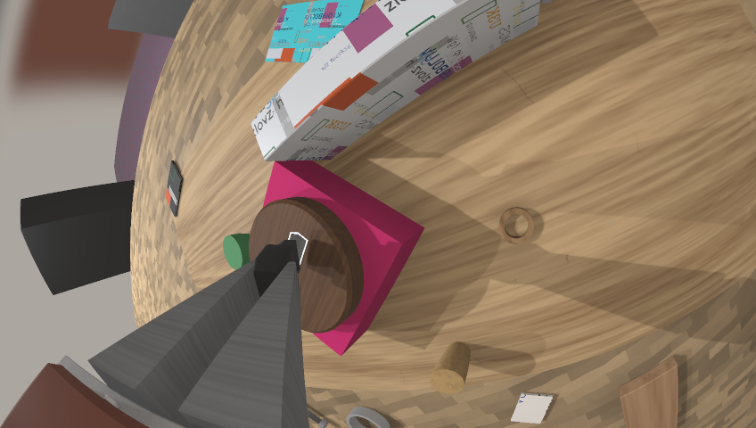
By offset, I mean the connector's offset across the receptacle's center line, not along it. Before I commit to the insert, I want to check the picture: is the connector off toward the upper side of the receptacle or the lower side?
It's off toward the lower side in the picture.
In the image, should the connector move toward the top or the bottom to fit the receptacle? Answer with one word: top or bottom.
top
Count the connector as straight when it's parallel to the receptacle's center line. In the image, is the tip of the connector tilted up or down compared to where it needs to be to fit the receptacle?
up
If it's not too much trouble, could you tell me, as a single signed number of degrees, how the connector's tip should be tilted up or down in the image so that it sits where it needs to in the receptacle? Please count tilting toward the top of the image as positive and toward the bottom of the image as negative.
-20.2°
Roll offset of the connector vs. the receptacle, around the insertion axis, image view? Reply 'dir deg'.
ccw 23.2
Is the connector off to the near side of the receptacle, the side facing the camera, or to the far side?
near
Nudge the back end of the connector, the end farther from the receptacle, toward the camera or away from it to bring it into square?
Away from it
